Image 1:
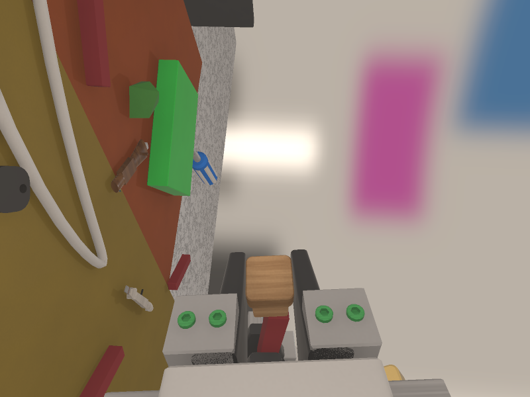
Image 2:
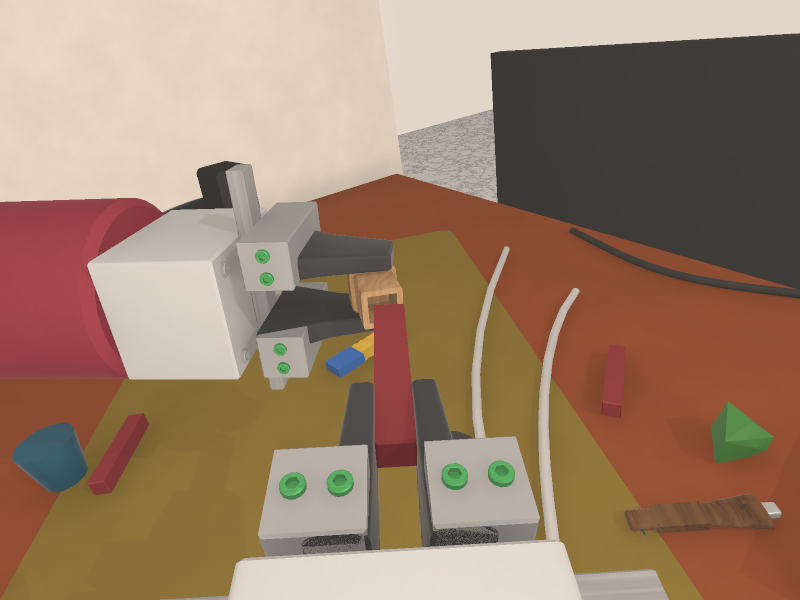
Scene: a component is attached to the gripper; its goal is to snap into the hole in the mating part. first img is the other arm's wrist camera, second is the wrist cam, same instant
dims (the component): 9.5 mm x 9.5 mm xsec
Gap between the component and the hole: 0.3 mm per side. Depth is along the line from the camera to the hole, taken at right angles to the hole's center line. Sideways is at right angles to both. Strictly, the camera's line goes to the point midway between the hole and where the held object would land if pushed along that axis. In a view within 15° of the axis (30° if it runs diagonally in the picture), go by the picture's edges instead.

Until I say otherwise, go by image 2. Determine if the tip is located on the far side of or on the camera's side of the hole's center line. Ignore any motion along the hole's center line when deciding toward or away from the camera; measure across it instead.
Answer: camera's side
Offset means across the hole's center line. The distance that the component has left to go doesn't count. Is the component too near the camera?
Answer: Yes
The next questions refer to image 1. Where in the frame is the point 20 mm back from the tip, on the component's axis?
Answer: (272, 329)
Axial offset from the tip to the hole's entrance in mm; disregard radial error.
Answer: 12 mm
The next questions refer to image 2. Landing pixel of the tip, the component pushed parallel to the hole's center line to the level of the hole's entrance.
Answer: (381, 299)
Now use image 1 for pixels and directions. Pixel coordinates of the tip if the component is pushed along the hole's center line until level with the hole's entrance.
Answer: (278, 299)
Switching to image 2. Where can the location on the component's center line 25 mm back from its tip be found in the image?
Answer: (392, 370)
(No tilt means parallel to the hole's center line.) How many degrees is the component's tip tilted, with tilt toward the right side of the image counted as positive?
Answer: 14°
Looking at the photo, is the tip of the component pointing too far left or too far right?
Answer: It's pointing too far right.
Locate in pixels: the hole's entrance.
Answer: (383, 308)
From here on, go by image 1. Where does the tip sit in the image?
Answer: (278, 308)
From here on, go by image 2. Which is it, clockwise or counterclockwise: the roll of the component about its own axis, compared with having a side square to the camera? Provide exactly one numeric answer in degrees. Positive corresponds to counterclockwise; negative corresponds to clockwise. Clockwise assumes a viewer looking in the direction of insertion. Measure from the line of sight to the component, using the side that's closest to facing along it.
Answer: 0
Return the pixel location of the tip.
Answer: (389, 315)
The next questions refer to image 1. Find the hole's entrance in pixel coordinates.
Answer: (270, 299)
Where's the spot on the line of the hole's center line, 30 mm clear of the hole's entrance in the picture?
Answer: (271, 320)
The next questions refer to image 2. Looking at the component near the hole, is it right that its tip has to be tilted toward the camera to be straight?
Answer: No
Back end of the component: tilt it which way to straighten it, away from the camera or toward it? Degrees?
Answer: Toward the camera, 4°
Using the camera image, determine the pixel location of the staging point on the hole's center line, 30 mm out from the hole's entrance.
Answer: (404, 355)
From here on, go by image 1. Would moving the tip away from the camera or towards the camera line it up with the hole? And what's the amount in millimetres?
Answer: 0 mm
